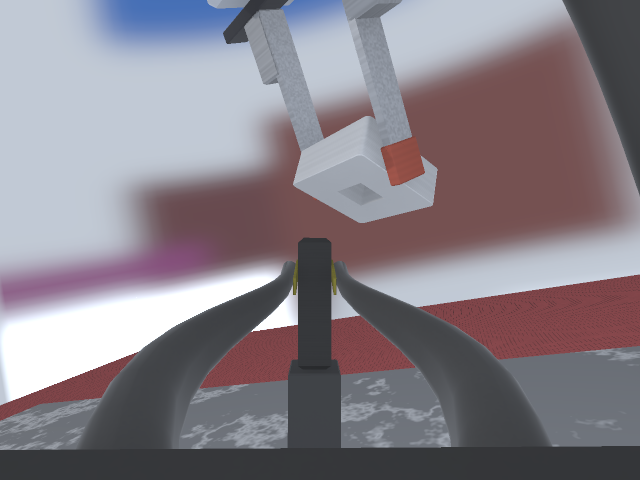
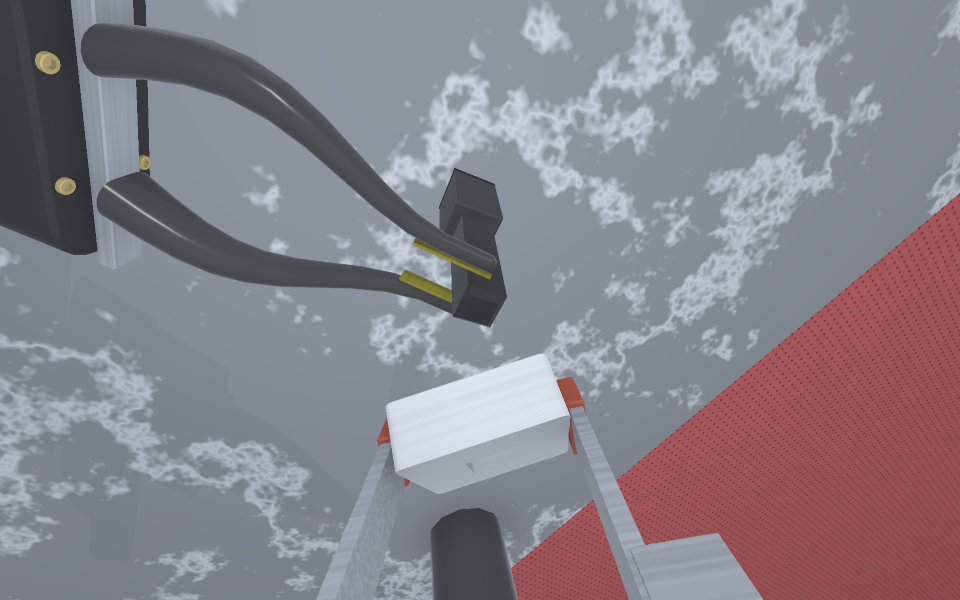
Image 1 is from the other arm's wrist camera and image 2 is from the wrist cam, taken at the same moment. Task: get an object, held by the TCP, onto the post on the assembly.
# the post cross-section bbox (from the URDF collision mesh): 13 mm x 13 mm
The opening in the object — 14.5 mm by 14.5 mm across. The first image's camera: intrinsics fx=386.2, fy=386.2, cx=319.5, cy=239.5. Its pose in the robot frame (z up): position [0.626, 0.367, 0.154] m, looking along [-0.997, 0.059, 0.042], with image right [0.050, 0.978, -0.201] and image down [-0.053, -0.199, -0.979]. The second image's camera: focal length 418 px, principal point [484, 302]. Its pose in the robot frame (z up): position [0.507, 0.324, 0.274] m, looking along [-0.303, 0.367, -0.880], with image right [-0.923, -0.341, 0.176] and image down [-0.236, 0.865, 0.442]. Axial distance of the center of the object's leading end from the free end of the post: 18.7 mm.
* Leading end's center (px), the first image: [360, 194]
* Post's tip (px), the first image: [314, 238]
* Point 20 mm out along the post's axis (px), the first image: [314, 189]
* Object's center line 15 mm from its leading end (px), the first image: [366, 164]
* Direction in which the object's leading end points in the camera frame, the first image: [-0.21, 0.92, -0.34]
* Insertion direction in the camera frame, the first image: [0.00, 1.00, -0.03]
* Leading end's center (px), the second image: [478, 403]
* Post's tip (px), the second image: [480, 311]
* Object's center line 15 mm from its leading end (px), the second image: [492, 453]
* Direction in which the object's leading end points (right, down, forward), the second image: [-0.27, -0.80, 0.53]
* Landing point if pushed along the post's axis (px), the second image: [474, 359]
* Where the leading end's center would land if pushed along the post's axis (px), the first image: [360, 238]
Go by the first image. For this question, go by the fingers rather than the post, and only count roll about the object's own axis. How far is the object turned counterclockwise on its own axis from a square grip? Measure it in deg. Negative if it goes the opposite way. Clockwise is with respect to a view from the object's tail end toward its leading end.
0
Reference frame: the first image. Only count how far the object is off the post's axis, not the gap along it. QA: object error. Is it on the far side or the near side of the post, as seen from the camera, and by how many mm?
Far side, 8 mm
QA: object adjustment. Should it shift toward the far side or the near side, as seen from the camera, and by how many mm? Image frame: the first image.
Near side, 8 mm
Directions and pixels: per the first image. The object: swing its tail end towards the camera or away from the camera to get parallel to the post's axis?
Towards
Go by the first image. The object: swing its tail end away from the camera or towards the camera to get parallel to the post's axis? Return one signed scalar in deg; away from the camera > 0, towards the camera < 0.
-19
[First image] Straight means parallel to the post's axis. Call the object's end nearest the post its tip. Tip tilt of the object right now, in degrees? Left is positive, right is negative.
+11°
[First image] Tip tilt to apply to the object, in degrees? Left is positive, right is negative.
-11°
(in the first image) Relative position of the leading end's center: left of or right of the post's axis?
Right
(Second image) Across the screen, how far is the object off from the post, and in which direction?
3 mm to the left
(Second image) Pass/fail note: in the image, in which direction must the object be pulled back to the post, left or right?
Right
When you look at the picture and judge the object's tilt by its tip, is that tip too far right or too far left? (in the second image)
The tip is too far left.
